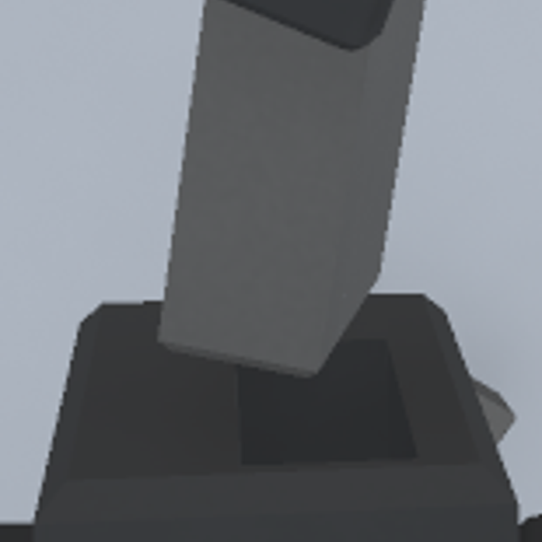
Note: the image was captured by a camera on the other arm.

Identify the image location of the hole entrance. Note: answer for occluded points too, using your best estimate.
(319, 396)
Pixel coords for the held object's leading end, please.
(277, 314)
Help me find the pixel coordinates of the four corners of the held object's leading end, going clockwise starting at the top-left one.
(251, 261), (368, 284), (307, 377), (169, 350)
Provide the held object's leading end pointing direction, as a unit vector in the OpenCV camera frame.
[-0.19, 0.92, 0.33]
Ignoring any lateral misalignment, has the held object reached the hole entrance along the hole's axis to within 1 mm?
no
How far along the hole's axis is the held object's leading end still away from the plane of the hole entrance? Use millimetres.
6 mm
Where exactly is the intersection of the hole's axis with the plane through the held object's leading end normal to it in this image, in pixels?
(316, 317)
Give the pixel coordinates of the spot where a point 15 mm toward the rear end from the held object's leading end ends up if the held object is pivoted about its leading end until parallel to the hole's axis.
(267, 99)
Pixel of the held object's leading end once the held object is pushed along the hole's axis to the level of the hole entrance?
(280, 393)
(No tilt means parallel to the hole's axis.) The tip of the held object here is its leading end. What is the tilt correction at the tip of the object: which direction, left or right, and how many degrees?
Right, 11°
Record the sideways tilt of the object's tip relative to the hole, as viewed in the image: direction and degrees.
Left, 11°
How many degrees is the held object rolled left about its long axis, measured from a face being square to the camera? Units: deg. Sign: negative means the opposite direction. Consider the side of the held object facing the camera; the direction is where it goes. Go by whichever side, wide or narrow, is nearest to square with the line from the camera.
8
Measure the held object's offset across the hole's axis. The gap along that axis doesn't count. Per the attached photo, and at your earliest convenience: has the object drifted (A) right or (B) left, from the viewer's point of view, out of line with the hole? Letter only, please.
B
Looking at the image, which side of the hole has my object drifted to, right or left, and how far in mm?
Left, 3 mm
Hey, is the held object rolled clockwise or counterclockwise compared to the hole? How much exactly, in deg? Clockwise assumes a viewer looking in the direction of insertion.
clockwise, 11°
